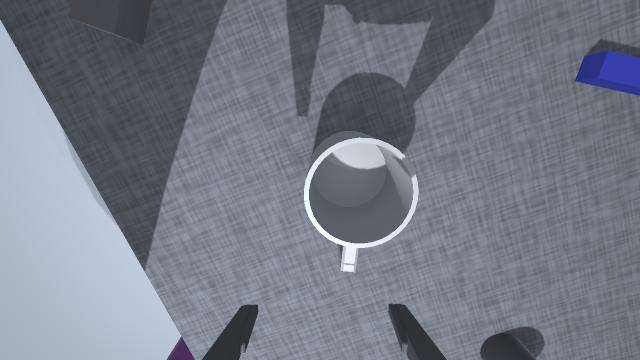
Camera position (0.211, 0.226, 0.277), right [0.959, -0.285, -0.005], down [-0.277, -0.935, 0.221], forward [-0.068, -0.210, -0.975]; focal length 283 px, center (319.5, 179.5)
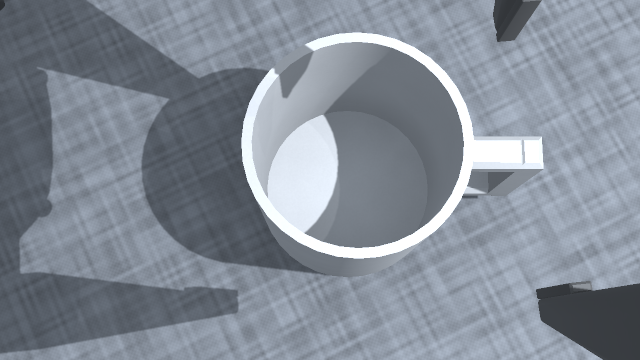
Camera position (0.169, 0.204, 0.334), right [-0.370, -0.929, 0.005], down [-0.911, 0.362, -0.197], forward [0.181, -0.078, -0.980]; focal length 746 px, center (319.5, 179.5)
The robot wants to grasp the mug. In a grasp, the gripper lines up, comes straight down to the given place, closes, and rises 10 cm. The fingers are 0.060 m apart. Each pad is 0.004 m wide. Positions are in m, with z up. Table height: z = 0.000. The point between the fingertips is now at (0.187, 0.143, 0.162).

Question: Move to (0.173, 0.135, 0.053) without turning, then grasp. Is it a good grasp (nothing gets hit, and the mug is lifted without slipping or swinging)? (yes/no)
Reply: no

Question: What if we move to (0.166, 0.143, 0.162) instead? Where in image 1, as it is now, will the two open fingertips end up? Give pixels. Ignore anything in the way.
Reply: (215, 319) and (343, 318)

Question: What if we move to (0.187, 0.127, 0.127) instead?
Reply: (280, 291) and (380, 291)

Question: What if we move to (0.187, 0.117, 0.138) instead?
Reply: (282, 318) and (389, 318)

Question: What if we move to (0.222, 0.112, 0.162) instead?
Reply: (349, 344) and (475, 344)

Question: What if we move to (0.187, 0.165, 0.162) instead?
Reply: (241, 267) and (375, 266)

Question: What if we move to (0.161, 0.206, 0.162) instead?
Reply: (151, 198) and (293, 197)

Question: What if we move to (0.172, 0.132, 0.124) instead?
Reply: (254, 289) and (353, 288)
